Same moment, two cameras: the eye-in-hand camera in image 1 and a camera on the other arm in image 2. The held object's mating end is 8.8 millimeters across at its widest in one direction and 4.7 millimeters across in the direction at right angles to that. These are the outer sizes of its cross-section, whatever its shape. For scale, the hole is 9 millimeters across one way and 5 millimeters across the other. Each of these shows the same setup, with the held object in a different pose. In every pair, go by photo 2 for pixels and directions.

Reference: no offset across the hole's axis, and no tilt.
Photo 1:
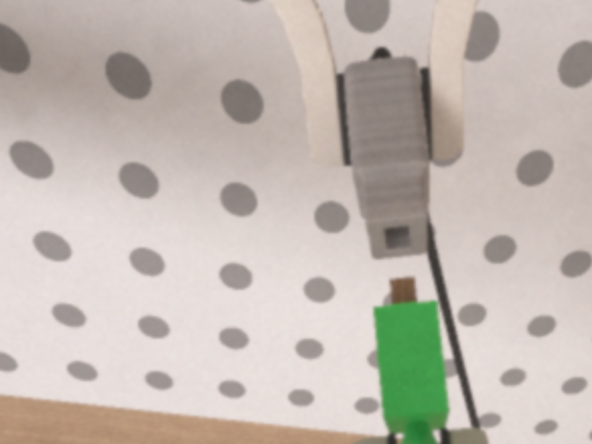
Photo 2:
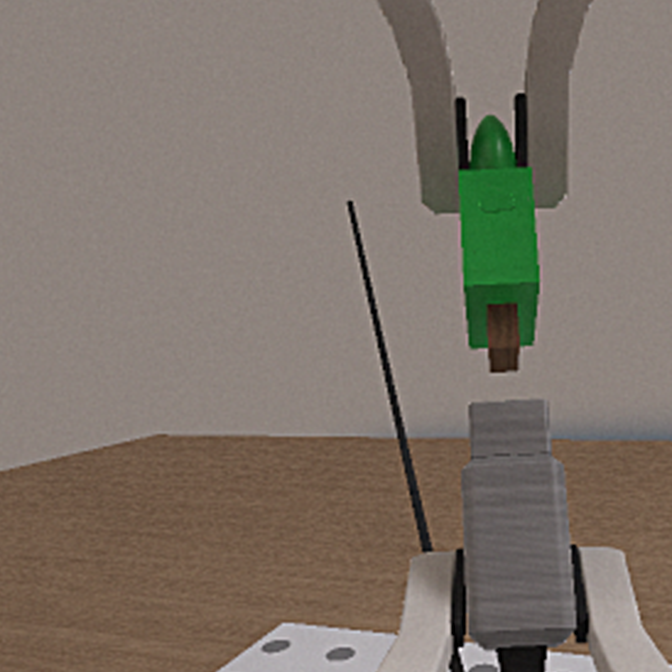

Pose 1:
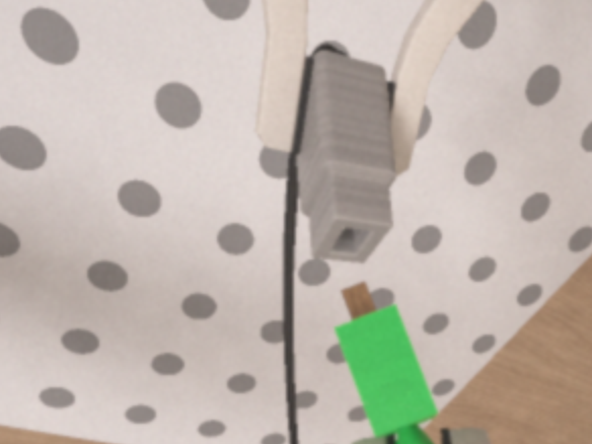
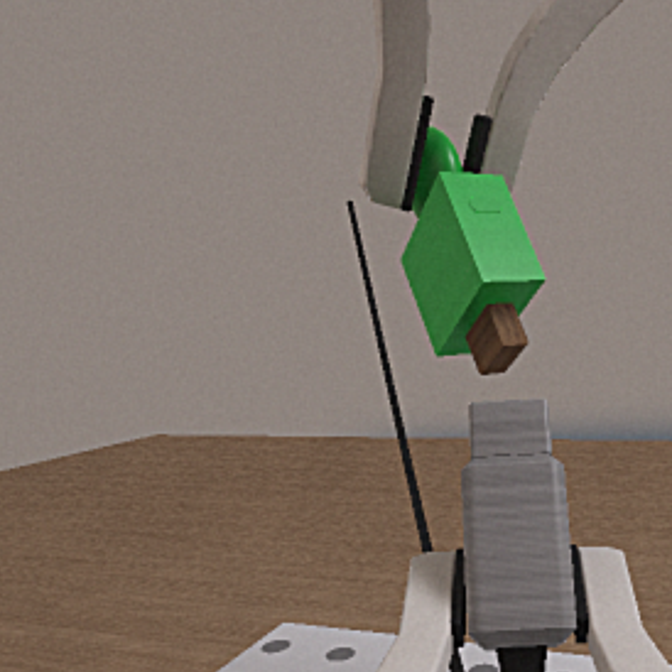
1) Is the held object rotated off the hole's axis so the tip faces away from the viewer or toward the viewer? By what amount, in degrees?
1° away

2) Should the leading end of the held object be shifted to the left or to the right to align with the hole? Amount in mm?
0 mm

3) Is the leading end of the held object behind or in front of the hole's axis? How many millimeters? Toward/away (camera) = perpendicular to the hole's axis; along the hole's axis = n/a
0 mm
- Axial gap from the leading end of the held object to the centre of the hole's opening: 10 mm

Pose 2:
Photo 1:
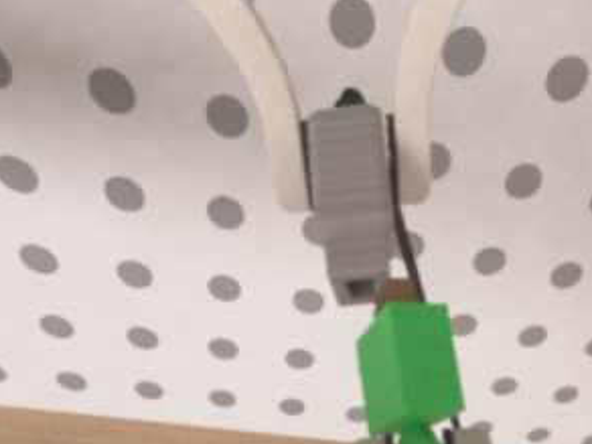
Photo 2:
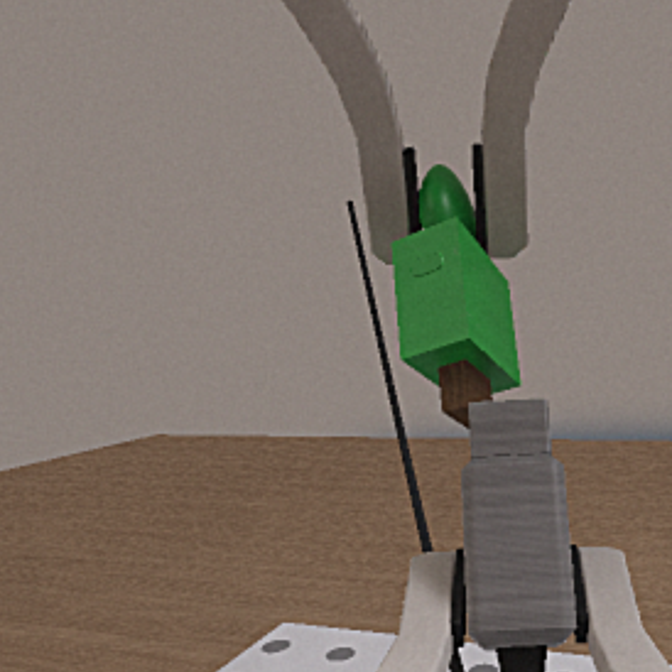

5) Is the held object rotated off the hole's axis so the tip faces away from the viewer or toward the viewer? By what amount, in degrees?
0°

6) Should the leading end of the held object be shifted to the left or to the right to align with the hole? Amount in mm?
6 mm right

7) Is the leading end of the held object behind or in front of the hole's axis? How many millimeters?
1 mm in front
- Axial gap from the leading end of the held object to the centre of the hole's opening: 0 mm

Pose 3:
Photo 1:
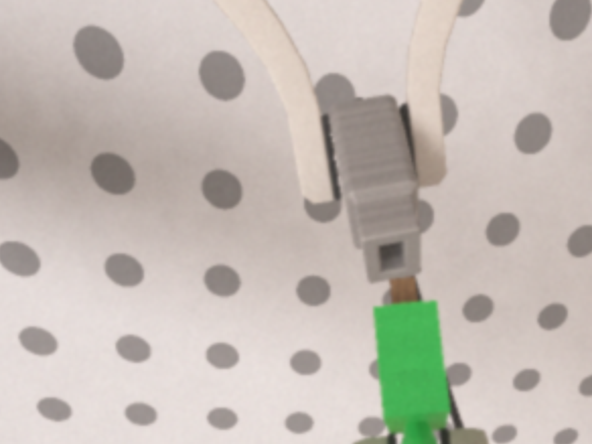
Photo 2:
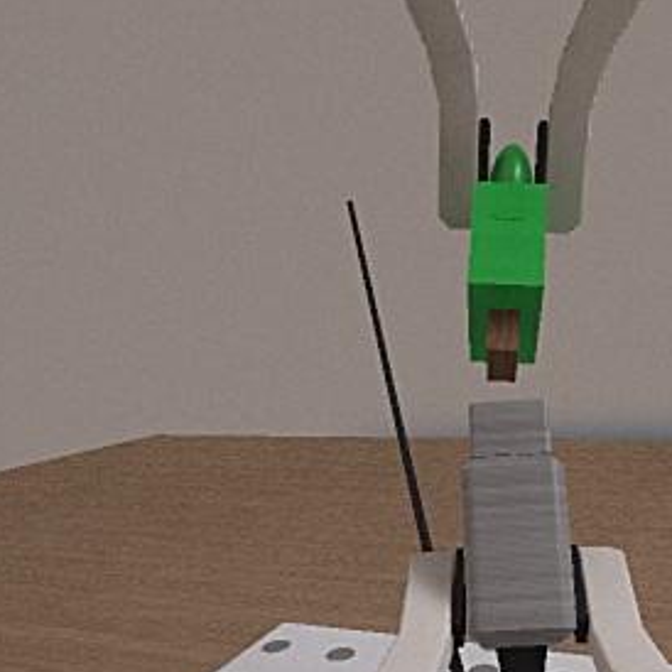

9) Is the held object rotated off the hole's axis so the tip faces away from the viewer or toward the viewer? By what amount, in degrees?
8° toward

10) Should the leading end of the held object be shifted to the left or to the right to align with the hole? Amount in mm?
0 mm

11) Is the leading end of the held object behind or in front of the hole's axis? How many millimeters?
2 mm in front
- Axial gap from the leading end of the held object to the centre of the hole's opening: 8 mm

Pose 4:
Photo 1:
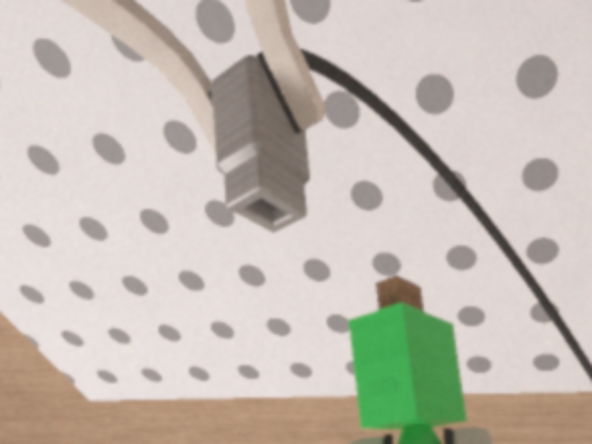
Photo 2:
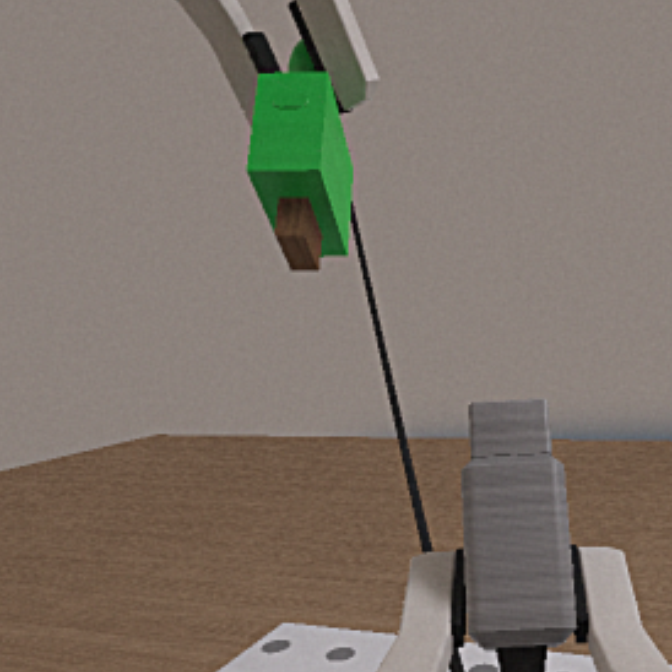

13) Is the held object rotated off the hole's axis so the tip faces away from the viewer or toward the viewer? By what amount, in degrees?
4° toward

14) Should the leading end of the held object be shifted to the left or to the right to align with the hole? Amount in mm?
32 mm right
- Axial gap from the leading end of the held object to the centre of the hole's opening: 29 mm
